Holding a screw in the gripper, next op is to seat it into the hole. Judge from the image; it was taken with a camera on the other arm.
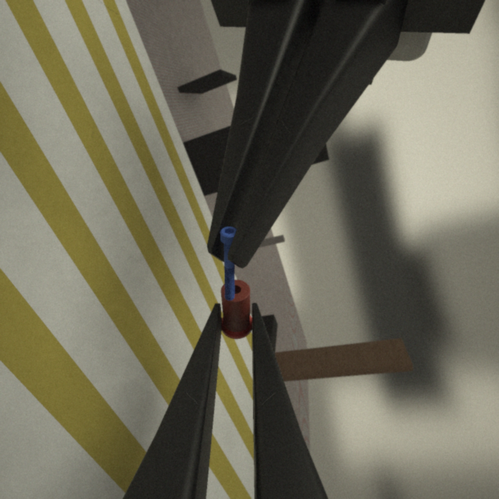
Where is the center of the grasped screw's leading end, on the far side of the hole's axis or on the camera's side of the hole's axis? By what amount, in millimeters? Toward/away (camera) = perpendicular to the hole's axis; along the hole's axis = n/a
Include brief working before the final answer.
Leading end at [229, 297], hole at [235, 289]
Gap along the axis ≈ 0.2 mm
Pushed straight in, it lands at [229, 297]
Its miss has a component of 7.6 px towards the camera
Scale that way ≈ 1.82 px/mm
Offset = 7.6 / 1.82 = 4.2 mm
So: 4.2 mm to the camera's side
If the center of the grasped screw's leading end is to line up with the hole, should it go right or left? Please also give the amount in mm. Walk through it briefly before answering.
Leading end at [229, 297], hole at [235, 289]
Gap along the axis ≈ 0.2 mm
Pushed straight in, it lands at [229, 297]
Its miss has a component of 6.1 px left
Scale that way ≈ 2.39 px/mm
Offset = 6.1 / 2.39 = 2.6 mm
So: 2.6 mm right
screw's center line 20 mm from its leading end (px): [229, 260]
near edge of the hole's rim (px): [235, 294]
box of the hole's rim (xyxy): [229, 285, 241, 293]
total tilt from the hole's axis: 2 degrees
